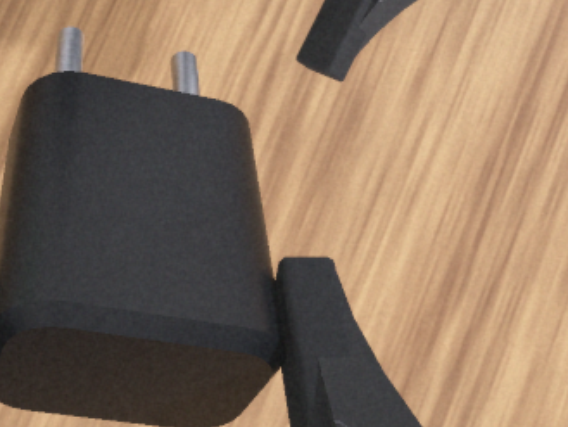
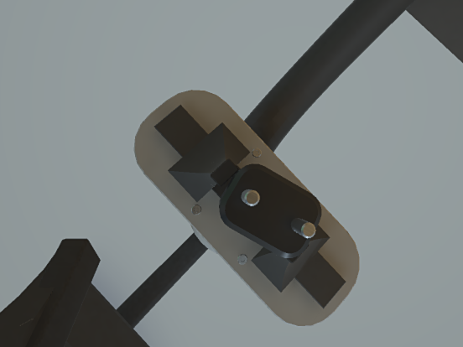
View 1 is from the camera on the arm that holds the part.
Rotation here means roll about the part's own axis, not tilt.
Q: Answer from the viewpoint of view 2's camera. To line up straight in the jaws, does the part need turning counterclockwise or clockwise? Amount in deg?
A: Clockwise, 16°
